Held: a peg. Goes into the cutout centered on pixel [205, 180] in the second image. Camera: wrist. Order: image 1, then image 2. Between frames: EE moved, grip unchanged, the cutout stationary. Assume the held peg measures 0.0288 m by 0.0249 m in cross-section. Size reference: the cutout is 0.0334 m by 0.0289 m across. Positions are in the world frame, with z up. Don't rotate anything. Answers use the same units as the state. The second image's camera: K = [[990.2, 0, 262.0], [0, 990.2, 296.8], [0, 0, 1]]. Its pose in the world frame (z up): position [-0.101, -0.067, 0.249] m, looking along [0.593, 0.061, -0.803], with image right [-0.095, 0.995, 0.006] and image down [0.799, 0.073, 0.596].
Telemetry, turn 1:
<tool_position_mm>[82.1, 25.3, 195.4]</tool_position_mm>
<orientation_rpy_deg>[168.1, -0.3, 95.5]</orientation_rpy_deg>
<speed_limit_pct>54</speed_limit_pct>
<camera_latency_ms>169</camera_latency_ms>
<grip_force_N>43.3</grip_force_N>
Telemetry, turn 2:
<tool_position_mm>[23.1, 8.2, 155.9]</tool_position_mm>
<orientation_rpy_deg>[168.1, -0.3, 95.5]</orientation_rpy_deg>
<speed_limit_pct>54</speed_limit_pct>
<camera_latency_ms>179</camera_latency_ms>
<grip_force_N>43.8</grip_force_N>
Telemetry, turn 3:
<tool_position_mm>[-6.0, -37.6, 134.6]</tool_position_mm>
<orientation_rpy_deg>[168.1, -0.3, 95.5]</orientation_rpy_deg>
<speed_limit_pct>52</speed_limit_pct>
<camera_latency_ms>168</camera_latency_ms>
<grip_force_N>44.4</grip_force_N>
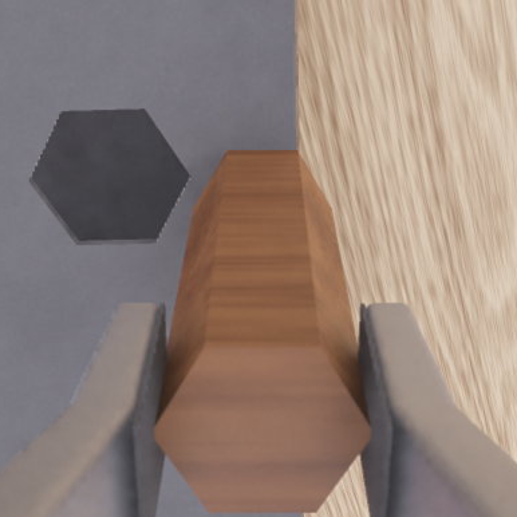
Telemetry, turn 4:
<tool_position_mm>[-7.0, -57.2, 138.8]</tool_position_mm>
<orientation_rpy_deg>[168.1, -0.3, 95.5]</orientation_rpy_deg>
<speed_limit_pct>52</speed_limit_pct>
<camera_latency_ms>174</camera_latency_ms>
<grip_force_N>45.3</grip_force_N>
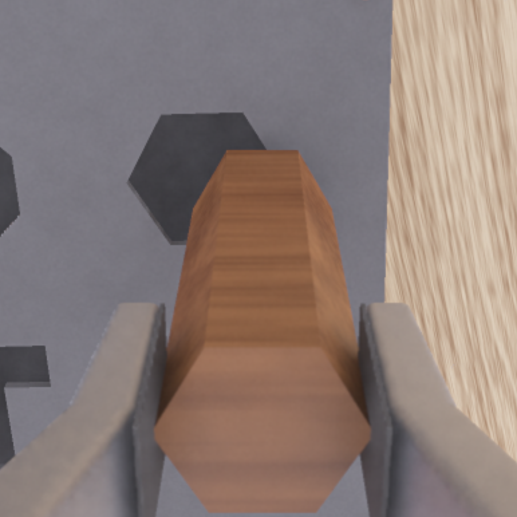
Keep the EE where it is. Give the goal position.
[-7.0, -57.2, 138.8]
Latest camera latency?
174 ms
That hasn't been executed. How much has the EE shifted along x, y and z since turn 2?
[-30.1, -65.4, -17.1]
